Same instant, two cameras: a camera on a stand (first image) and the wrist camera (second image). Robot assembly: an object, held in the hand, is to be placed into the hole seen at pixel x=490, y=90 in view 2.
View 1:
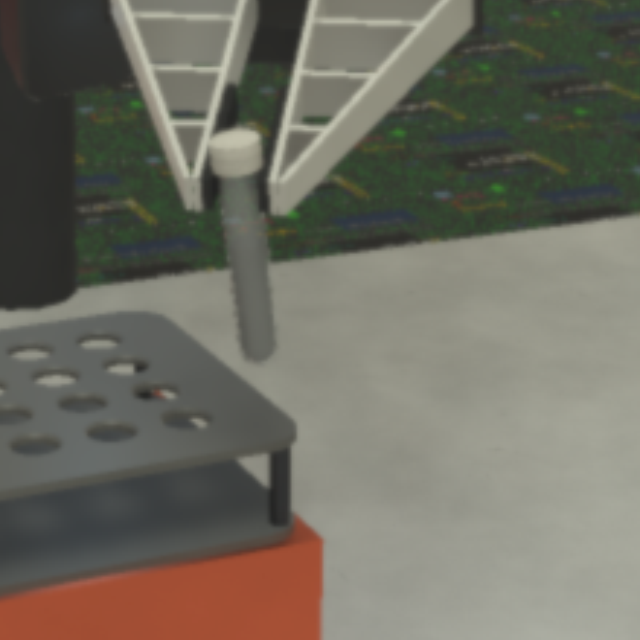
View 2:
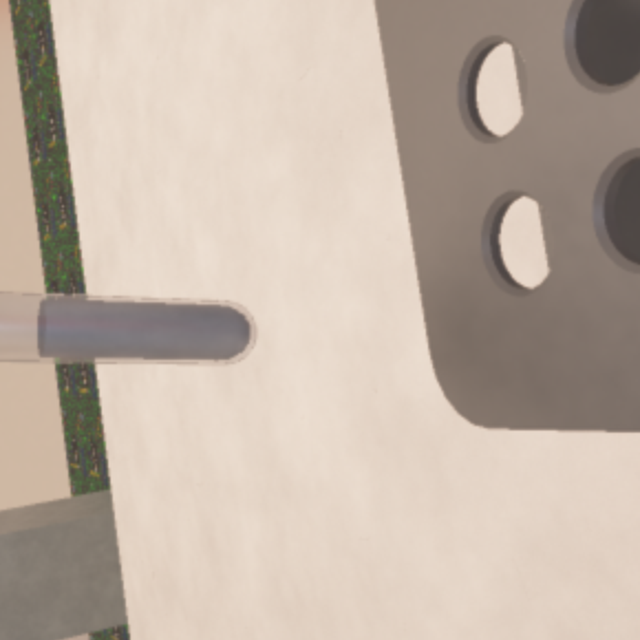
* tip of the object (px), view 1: [260, 363]
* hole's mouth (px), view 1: [111, 430]
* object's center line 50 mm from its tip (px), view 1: [235, 149]
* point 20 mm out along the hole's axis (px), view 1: [110, 349]
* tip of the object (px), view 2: [254, 333]
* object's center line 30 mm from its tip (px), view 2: [33, 327]
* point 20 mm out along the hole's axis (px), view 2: [345, 94]
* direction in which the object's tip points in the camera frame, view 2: [0.95, 0.03, 0.32]
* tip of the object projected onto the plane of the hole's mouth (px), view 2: [395, 314]
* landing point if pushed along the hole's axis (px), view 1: [259, 459]
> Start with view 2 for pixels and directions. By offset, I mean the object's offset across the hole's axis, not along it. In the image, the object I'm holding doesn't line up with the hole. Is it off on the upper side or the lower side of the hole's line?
lower
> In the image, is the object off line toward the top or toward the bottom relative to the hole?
Toward the bottom
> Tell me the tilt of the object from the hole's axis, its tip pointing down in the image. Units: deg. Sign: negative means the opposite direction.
+8
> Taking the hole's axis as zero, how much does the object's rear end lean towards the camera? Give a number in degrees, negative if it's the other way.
-4
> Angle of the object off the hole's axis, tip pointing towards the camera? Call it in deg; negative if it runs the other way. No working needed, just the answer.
+4
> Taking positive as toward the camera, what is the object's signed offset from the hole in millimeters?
-23.7 mm
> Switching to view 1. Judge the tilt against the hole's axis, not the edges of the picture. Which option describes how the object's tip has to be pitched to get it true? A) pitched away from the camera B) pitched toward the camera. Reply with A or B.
B
